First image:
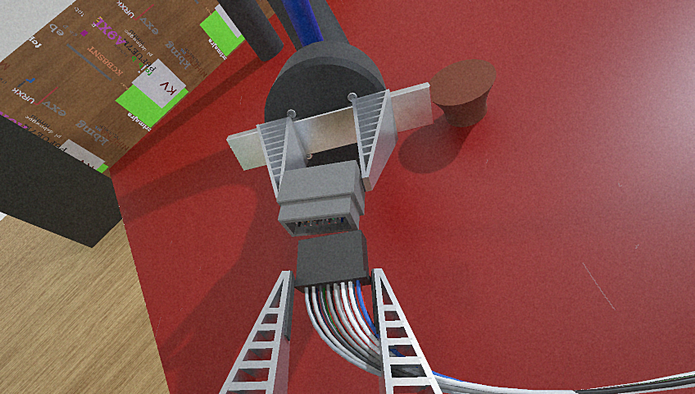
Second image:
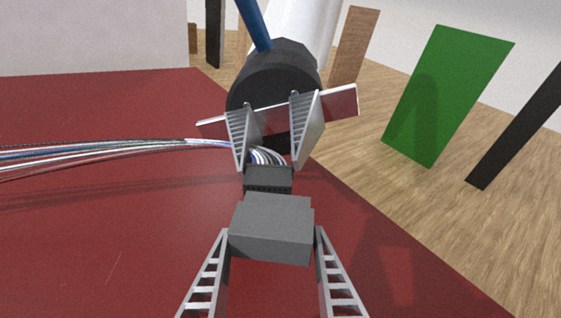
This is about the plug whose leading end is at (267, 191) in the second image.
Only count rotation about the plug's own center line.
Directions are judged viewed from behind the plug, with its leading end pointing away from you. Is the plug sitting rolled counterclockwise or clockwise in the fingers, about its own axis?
counterclockwise
